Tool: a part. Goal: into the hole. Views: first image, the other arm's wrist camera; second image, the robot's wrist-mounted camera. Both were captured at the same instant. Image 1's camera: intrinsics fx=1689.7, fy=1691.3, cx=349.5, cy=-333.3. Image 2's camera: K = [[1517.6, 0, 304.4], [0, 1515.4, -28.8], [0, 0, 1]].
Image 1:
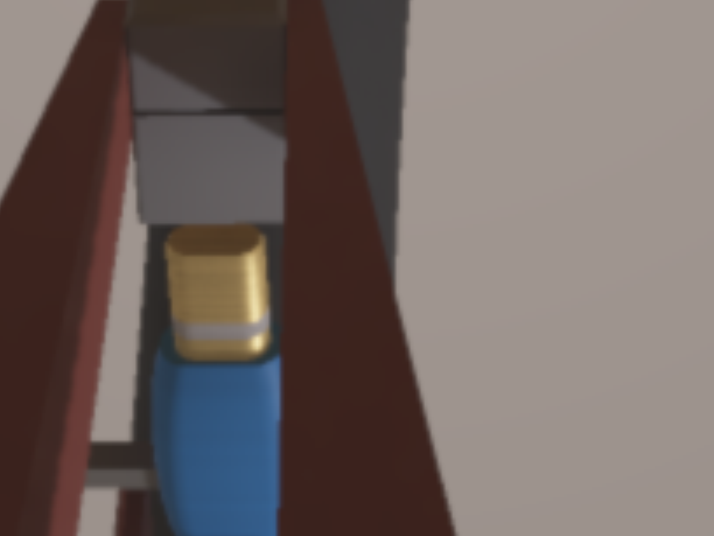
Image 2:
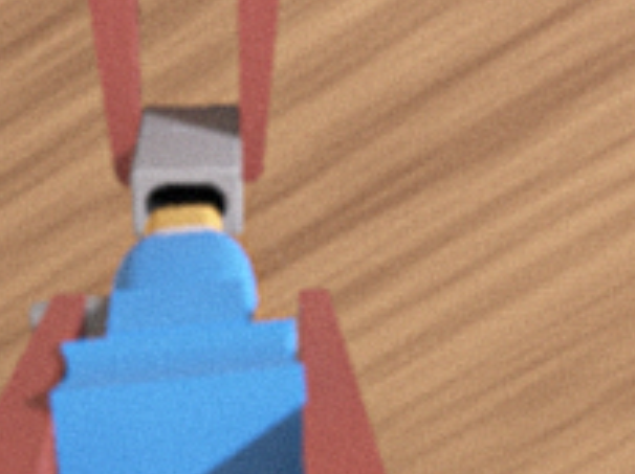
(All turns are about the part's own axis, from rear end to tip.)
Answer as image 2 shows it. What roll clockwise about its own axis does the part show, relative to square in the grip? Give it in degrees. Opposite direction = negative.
-4
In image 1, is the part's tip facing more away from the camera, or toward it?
Toward
